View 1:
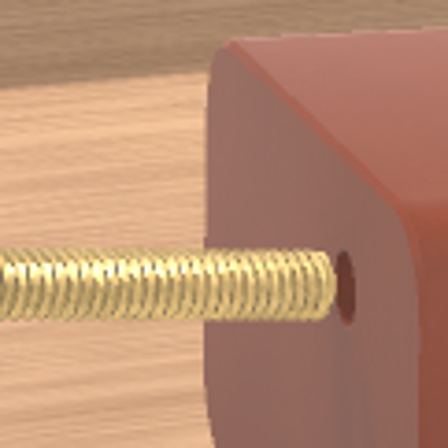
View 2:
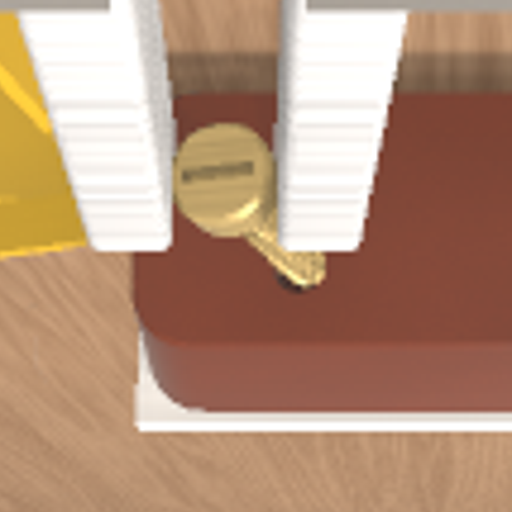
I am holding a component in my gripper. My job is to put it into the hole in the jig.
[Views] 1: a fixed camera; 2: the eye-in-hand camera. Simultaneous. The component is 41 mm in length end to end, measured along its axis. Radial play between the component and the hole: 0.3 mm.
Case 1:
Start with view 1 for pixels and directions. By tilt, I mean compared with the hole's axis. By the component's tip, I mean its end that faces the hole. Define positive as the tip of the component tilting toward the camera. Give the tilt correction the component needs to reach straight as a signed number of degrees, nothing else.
17
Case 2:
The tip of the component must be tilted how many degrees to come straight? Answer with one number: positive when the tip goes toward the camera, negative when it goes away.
+17°
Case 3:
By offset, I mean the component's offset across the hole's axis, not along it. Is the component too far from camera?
Yes
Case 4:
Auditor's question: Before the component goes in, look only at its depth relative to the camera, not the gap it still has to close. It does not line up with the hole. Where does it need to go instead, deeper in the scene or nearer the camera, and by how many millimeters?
Nearer the camera, 1 mm
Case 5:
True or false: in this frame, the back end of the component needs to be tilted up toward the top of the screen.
False
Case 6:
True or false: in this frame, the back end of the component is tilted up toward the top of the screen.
True
